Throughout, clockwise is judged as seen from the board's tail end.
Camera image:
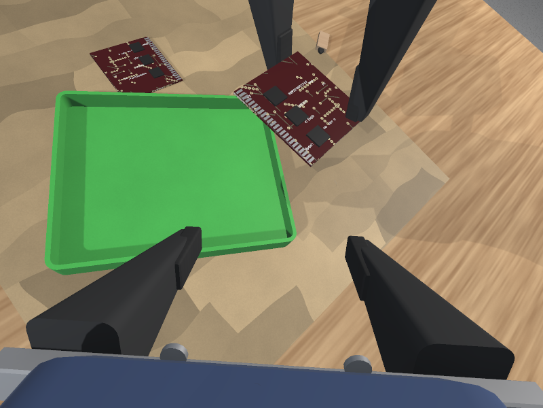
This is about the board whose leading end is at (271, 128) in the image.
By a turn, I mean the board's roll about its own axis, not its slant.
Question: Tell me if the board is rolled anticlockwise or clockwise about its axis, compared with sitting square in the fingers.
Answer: anticlockwise
